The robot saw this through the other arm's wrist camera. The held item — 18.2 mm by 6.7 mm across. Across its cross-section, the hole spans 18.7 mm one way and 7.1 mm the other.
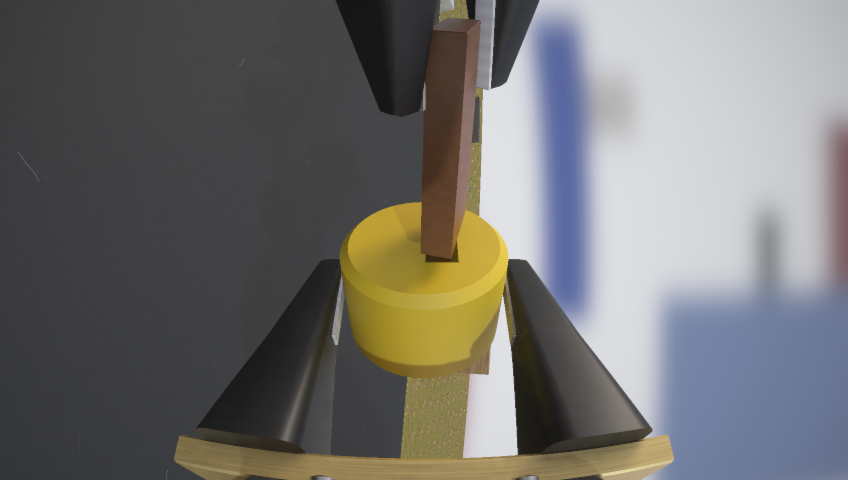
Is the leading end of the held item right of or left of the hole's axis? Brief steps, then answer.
Leading end at (444, 232), hole at (440, 236)
Gap along the axis ≈ 3.1 mm
Pushed straight in, it lands at (443, 242)
Its miss has a component of 3.7 px right
Scale that way ≈ 4.23 px/mm
Offset = 3.7 / 4.23 = 0.9 mm
Answer: right
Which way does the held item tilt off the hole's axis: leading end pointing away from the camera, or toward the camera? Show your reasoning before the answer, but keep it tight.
If it were straight, the held item would be seen about 55° from end-on
It's seen about 53° from end-on
Its rear end leans 55 - 53 = 2° toward the camera, so its leading end points away from the camera
Answer: away
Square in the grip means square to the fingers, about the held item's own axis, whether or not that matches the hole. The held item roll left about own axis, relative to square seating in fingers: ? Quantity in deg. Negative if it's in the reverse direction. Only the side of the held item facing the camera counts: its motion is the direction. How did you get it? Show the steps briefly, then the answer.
Across its leading end, its midline runs from (430, 229) to (458, 234)
Square in the fingers, that would run from (433, 225) to (455, 238)
So it's rolled about 29° right
Answer: -29
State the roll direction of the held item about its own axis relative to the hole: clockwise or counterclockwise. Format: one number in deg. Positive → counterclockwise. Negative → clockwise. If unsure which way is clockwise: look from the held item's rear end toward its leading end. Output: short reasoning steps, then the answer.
Across its leading end, its midline runs from (430, 229) to (458, 234)
Matched to the hole, that would run from (429, 231) to (458, 232)
So it's rolled about 14° clockwise
Answer: -14
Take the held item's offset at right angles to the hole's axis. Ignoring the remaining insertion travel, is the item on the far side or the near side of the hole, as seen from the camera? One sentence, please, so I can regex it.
It is on the near side.
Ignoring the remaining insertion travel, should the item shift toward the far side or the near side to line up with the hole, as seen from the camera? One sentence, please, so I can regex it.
It should shift toward the far side.
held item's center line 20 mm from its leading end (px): (449, 153)
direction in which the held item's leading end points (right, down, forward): [-0.02, 0.79, 0.62]
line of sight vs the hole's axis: 54°
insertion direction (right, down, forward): [0.00, 0.81, 0.59]
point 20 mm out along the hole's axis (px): (442, 160)
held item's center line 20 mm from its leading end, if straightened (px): (446, 152)
